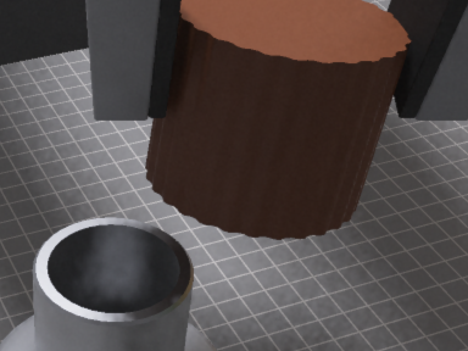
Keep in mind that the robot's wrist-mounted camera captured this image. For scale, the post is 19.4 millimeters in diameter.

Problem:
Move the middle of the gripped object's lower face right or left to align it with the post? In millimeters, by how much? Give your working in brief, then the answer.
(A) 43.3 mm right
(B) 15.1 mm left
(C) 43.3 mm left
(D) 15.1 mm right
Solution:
Bottom at (250, 182), post at (113, 266)
Gap along the axis ≈ 7.0 mm
Pushed straight on, it lands at (242, 227)
Its miss has a component of 123.8 px right
Scale that way ≈ 8.19 px/mm
Offset = 123.8 / 8.19 = 15.1 mm
=> B
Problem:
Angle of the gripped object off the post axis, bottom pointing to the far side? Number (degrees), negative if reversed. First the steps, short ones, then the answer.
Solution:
If it were straight, the gripped object would be seen about 54° from end-on
It's seen about 63° from end-on
Its upper end leans 63 - 54 = 9° to the far side, so its bottom points to the near side
=> -9
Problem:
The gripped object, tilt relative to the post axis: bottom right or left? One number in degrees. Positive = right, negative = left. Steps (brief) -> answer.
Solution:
Bottom at (250, 182)
20 mm back along its center line: (290, 17)
If it were straight, that would be at (276, 28)
The difference has a component of 13.8 px right
At about 9.57 px/mm, that's 13.8 / 9.57 = 1.4 mm
Its upper end leans asin(1.4 / 20) = 4° that way, so its bottom points left
=> -4
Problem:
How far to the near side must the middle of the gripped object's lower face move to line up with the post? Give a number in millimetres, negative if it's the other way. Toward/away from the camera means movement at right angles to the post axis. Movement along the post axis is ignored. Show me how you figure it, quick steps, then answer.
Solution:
Bottom at (250, 182), post at (113, 266)
Gap along the axis ≈ 7.0 mm
Pushed straight on, it lands at (242, 227)
Its miss has a component of 51.8 px to the far side
Scale that way ≈ 5.31 px/mm
Offset = 51.8 / 5.31 = 9.8 mm
=> 9.8
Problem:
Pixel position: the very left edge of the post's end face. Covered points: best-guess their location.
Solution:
(33, 258)
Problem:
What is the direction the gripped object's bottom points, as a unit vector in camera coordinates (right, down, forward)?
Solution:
[-0.09, 0.78, 0.62]
